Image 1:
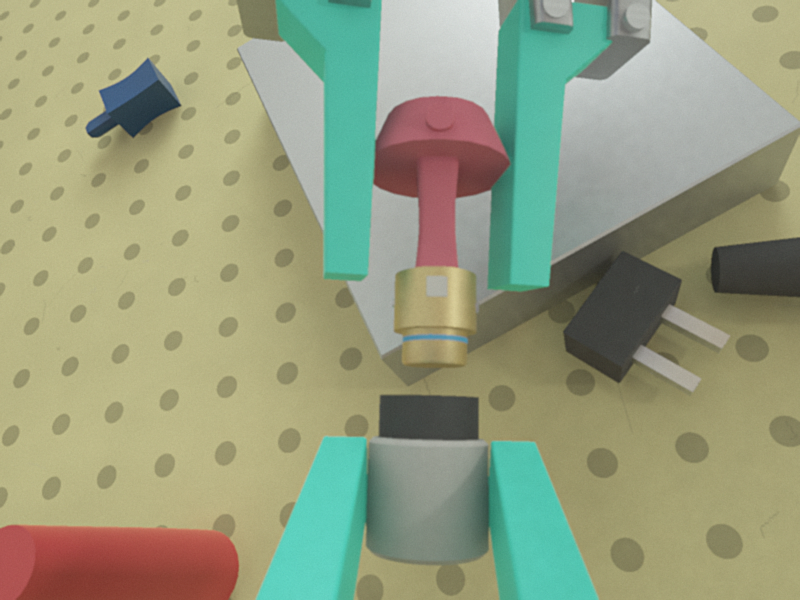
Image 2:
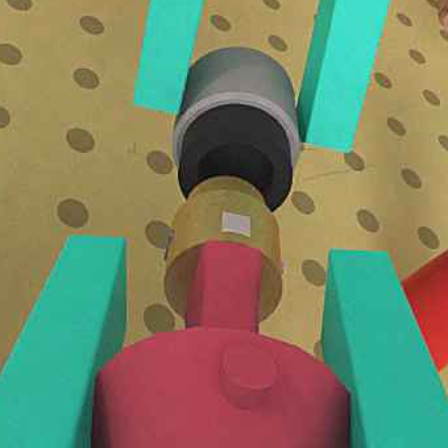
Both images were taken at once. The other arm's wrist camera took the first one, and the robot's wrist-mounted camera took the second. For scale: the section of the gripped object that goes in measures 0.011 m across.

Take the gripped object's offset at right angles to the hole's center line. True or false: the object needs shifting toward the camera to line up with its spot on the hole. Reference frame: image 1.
True
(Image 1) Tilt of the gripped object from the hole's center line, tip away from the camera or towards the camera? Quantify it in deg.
1 degree towards
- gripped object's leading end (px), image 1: (434, 365)
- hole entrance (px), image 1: (429, 396)
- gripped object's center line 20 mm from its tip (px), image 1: (435, 251)
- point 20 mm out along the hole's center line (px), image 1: (430, 278)
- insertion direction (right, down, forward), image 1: [-0.02, 0.98, -0.19]
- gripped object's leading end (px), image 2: (225, 207)
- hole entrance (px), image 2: (235, 176)
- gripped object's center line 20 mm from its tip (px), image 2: (221, 315)
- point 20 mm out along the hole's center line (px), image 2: (233, 273)
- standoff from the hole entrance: 5 mm
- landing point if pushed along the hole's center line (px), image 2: (226, 185)
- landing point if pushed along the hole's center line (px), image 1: (434, 396)
